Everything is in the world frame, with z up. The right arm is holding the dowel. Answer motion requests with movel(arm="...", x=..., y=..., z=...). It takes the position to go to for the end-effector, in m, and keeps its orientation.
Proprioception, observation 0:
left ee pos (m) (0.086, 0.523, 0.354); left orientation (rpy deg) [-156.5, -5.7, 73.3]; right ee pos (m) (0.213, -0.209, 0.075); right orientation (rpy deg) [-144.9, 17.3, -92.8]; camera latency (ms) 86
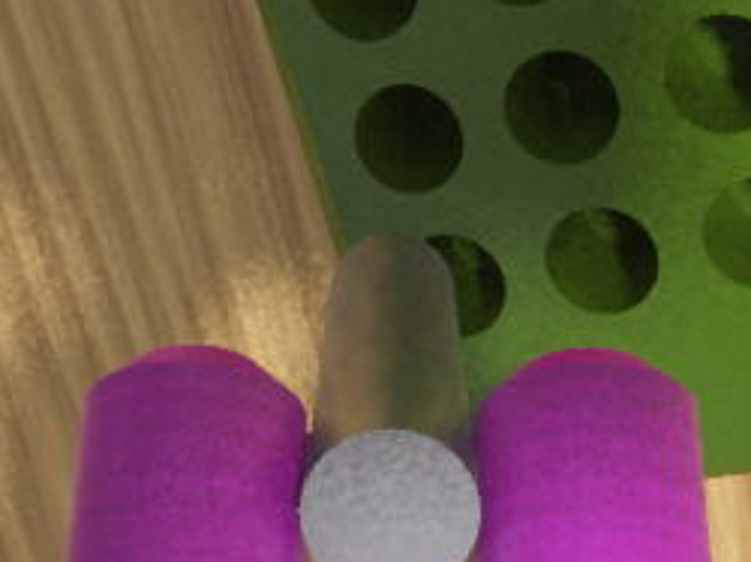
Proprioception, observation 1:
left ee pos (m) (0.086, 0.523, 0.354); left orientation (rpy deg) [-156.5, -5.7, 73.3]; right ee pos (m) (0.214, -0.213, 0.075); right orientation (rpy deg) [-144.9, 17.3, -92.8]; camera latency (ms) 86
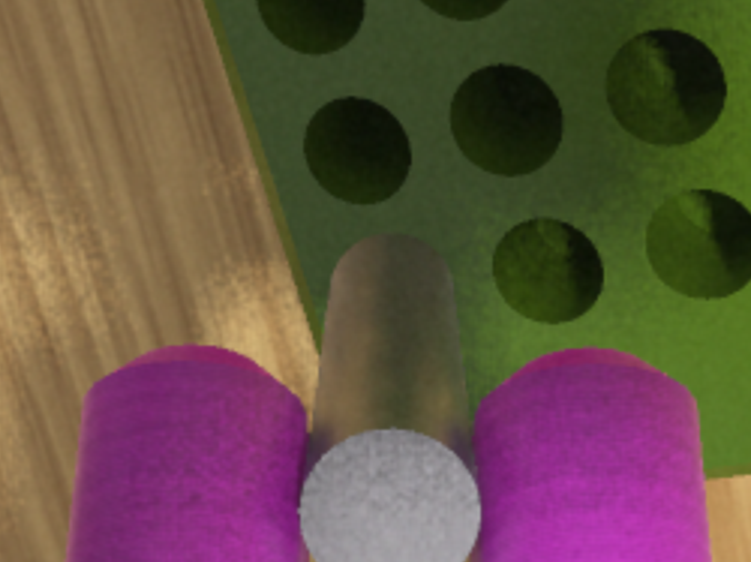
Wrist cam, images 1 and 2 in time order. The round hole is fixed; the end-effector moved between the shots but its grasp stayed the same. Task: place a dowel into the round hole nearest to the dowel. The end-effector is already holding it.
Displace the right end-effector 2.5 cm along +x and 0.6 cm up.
movel(arm="right", x=0.239, y=-0.213, z=0.081)

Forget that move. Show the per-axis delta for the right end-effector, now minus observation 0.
(0.001, -0.004, 0.000)
